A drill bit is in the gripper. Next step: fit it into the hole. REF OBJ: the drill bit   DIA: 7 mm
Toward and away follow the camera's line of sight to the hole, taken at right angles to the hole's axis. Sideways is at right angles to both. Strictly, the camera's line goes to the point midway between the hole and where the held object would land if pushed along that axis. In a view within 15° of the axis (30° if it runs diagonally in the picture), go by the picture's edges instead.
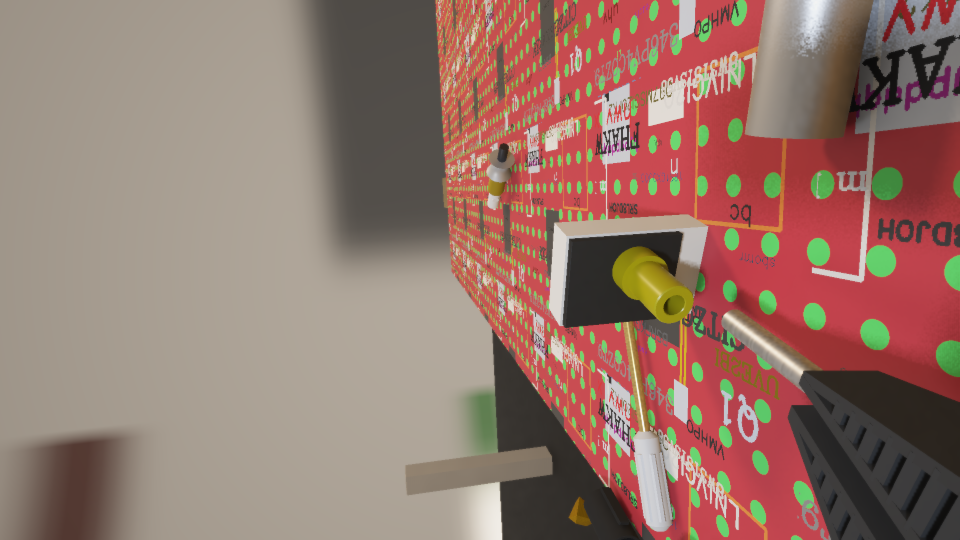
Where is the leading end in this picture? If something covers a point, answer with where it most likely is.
(730,318)
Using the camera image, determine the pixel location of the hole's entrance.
(674,305)
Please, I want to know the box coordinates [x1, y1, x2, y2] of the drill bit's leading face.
[722, 310, 739, 326]
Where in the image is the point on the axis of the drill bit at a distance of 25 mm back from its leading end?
(790,363)
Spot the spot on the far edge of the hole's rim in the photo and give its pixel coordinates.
(681,311)
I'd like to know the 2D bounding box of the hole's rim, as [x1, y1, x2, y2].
[663, 295, 685, 315]
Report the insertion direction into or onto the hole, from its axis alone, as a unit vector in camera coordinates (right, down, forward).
[-0.17, -0.42, 0.89]
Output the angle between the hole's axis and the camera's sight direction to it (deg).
42°
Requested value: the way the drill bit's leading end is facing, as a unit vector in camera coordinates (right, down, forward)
[-0.16, -0.37, 0.91]
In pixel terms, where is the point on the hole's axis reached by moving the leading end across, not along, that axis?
(701,330)
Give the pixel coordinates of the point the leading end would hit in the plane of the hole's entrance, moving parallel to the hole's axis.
(701,294)
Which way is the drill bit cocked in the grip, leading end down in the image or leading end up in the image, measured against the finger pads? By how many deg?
Down, 4°
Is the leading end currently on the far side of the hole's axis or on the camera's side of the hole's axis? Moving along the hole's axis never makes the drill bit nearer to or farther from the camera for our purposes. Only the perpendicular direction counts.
Far side
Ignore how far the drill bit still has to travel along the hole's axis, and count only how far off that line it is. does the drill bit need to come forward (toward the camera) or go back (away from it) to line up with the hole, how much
forward, 5 mm
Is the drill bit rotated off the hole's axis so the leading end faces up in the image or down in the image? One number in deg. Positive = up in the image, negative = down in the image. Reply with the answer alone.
-2
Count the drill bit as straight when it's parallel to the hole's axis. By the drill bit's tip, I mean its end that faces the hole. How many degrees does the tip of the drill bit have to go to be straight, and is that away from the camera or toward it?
3°, toward the camera
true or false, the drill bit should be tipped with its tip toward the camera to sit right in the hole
true
